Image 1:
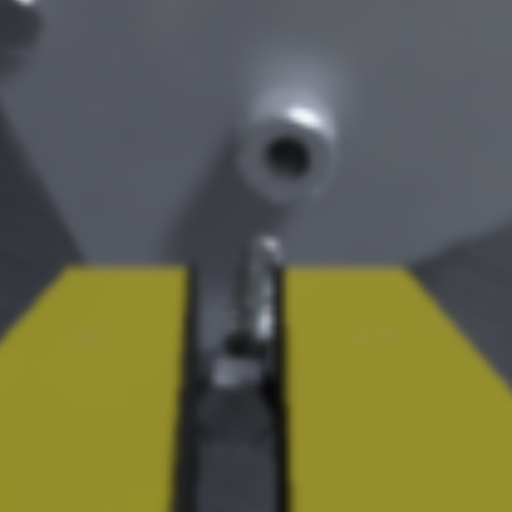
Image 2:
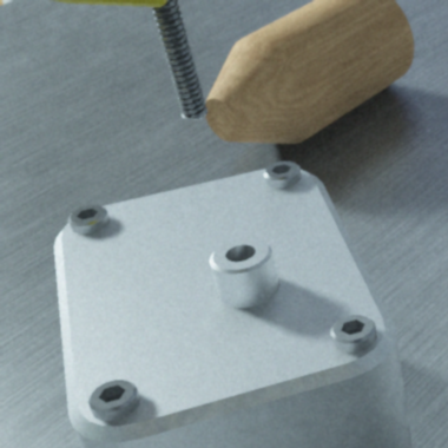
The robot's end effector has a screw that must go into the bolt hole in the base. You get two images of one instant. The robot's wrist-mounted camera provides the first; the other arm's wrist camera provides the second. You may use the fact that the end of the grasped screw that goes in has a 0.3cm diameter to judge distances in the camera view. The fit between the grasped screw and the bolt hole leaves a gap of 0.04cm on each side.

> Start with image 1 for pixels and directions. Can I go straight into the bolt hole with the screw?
No. Tilt the screw's back end 4.0 degrees right, pivoting on its leading end. Move the screw 2.1 mm right and 0.6 mm away from the camera. Then slide it straight in.
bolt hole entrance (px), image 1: (286,159)
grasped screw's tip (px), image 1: (260,256)
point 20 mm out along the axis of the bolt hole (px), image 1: (290,258)
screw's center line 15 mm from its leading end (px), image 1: (244,350)
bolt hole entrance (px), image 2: (240,253)
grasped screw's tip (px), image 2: (195,114)
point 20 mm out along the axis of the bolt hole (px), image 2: (206,112)
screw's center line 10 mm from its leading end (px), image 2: (172,34)
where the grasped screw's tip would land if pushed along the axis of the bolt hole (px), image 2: (232,262)
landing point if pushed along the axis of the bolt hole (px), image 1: (260,152)
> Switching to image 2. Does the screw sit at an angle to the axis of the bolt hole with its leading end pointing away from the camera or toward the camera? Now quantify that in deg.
3.7 degrees away
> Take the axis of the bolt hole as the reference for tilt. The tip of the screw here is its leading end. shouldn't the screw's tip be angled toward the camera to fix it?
yes
